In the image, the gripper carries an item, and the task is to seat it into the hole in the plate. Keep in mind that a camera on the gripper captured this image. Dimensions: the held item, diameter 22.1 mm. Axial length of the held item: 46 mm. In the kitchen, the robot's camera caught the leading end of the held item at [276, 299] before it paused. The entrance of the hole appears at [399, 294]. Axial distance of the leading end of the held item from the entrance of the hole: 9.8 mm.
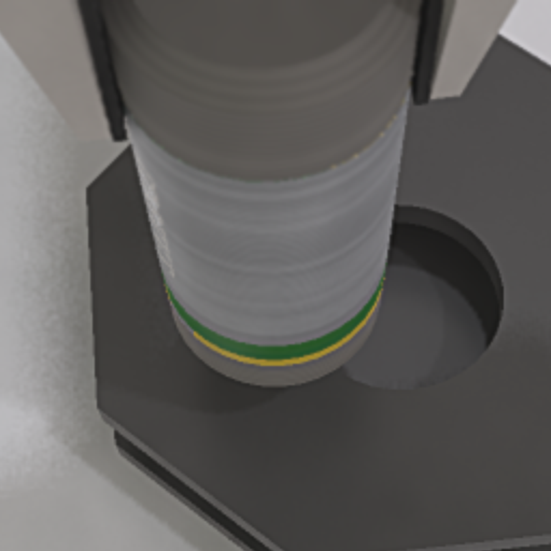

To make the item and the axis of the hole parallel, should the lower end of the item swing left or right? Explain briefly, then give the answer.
Lower end at [276, 299]
30 mm back along its center line: [267, 114]
If it were straight, that would be at [257, 110]
The difference has a component of 10.0 px right
At about 12.45 px/mm, that's 10.0 / 12.45 = 0.8 mm
Its top leans asin(0.8 / 30) = 2° that way, so its lower end points left
Final answer: right

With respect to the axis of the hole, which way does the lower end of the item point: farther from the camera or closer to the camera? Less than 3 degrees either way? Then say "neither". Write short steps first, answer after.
If it were straight, the item would be seen about 30° from end-on
It's seen about 29° from end-on
Its top leans 30 - 29 = 1° closer to the camera, so its lower end points farther from the camera
Final answer: neither

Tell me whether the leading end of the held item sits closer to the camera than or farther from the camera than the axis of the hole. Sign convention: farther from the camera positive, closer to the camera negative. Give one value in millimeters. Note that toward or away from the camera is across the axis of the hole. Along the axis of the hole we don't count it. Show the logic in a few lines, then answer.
Lower end at [276, 299], hole at [399, 294]
Gap along the axis ≈ 9.8 mm
Pushed straight in, it lands at [280, 342]
Its miss has a component of 49.7 px closer to the camera
Scale that way ≈ 7.68 px/mm
Offset = 49.7 / 7.68 = 6.5 mm
Final answer: -6.5

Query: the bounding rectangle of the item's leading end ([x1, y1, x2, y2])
[191, 226, 359, 376]

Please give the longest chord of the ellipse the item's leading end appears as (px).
169 px

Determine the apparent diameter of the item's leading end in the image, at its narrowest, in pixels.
149 px

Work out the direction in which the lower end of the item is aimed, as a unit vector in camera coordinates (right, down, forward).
[-0.02, 0.31, 0.95]
